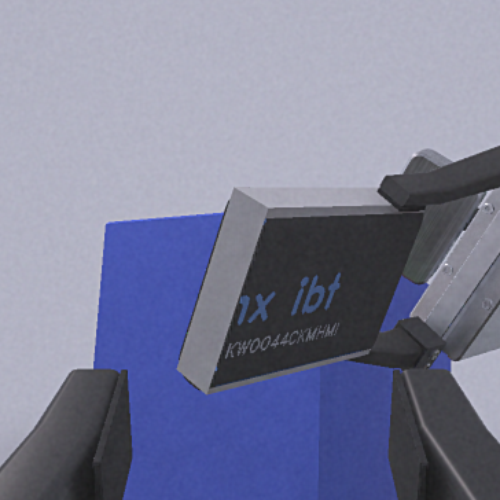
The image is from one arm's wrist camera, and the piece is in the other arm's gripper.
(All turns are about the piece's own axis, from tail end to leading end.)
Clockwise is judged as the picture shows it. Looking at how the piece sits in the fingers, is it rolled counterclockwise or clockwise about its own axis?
counterclockwise
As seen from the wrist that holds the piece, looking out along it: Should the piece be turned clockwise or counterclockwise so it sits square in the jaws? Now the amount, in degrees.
12° counterclockwise
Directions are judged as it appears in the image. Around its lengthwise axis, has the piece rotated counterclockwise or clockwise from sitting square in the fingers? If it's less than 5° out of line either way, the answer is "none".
counterclockwise
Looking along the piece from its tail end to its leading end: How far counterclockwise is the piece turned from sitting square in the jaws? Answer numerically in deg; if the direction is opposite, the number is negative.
-12
